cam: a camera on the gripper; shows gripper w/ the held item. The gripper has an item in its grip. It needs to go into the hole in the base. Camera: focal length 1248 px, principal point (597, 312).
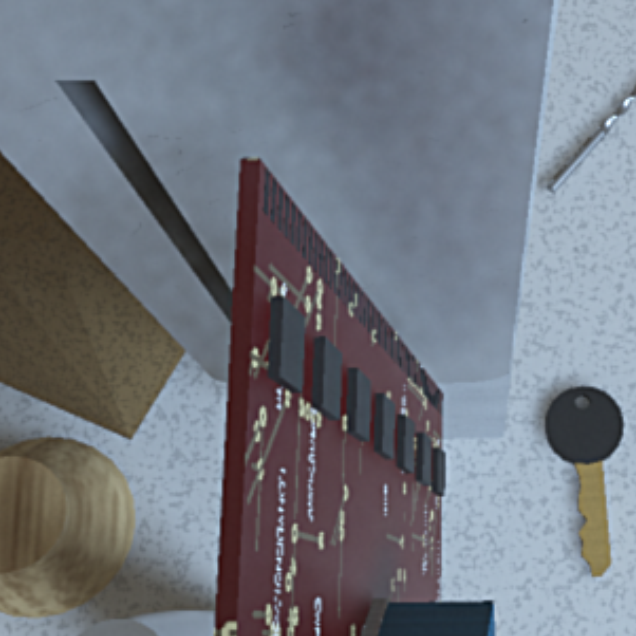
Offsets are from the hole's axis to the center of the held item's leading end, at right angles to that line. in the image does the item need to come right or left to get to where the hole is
left
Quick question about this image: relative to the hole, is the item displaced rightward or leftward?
It's displaced rightward.
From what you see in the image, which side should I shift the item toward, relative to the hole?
The left
